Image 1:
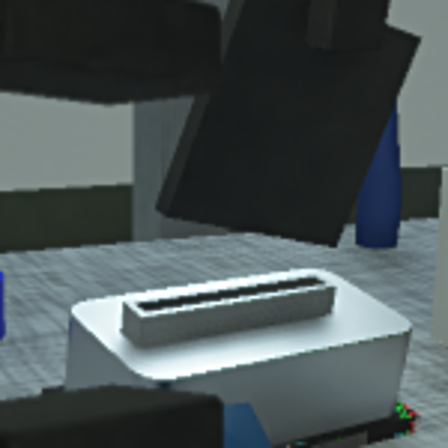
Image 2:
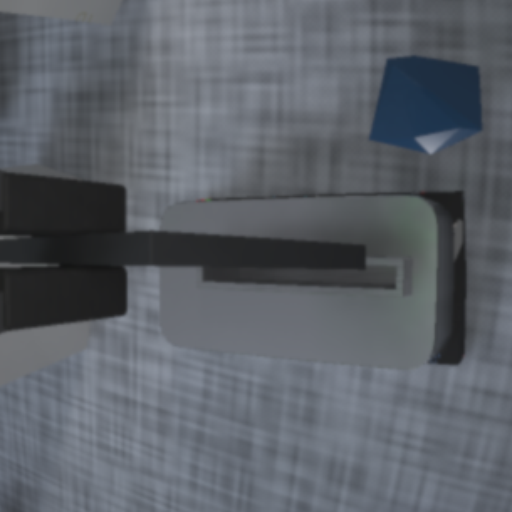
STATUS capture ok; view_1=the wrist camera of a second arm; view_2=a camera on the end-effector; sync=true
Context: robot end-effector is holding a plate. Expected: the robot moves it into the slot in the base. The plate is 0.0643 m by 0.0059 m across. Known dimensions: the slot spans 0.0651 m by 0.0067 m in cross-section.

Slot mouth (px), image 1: (234, 293)
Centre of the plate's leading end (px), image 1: (250, 230)
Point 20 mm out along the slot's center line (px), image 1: (243, 230)
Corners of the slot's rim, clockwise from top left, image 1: (133, 303), (314, 275), (327, 284), (144, 312)
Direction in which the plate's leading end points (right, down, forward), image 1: [-0.34, 0.91, 0.25]
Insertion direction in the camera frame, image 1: [-0.12, 0.92, 0.38]
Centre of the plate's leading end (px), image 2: (265, 257)
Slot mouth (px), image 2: (292, 274)
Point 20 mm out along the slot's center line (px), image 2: (264, 277)
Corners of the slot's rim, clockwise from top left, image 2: (202, 261), (396, 265), (396, 289), (201, 281)
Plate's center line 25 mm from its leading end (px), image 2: (198, 255)
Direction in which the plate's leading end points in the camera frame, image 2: [0.81, 0.02, 0.59]
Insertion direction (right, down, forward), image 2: [0.63, -0.02, 0.78]
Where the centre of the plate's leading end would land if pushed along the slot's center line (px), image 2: (298, 256)
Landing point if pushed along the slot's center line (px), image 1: (240, 301)
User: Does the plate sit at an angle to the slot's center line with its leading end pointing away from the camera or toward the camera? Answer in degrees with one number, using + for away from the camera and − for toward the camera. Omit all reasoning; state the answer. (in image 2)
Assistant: -15
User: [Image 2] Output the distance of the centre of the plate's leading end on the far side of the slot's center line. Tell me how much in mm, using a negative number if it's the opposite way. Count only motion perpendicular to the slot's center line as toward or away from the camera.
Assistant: -2.0
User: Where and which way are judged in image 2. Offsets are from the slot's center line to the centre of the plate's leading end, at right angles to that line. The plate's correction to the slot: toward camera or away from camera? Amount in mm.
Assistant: Away from camera, 2.0 mm.
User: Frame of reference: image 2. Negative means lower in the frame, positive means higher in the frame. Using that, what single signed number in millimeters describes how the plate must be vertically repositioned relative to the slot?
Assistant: -5.4 mm
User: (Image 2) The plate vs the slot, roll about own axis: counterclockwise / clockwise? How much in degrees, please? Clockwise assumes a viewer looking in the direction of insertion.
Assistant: 1° counterclockwise
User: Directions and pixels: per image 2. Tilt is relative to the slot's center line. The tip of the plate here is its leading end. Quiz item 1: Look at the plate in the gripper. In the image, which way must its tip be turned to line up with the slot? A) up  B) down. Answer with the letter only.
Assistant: A
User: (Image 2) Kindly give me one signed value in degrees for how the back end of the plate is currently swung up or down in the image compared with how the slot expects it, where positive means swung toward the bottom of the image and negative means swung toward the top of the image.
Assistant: -3°
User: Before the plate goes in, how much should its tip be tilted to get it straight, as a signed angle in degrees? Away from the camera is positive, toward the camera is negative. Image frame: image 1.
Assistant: +8°
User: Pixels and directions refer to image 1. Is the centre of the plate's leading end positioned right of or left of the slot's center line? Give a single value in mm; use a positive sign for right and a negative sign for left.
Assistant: 2.0
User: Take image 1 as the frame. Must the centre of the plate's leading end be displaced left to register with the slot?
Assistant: Yes
